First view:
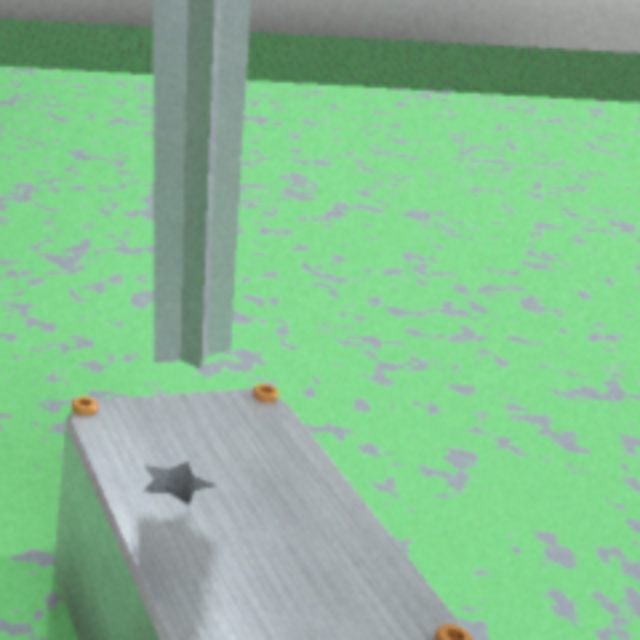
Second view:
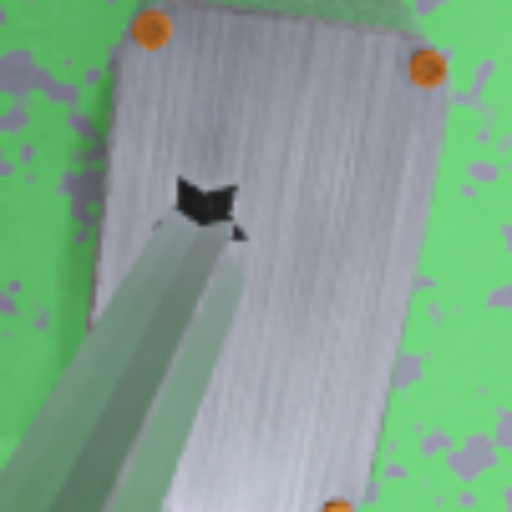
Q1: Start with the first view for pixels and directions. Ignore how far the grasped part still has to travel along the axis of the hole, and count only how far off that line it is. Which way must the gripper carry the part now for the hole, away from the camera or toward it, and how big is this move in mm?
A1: Toward the camera, 4 mm.
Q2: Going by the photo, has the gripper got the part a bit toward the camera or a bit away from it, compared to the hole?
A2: A bit away from the camera, 4 mm.
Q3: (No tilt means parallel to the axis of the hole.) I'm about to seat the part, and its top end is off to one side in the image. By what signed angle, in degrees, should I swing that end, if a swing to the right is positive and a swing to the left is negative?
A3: 7.1°
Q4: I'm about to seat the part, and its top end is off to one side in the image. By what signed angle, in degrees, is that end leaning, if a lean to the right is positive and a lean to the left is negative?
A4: -7.1°
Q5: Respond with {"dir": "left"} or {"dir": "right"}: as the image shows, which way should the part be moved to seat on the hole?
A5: {"dir": "right"}
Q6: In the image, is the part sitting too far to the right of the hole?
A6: No
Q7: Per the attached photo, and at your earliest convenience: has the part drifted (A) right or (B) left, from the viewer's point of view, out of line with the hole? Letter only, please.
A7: B
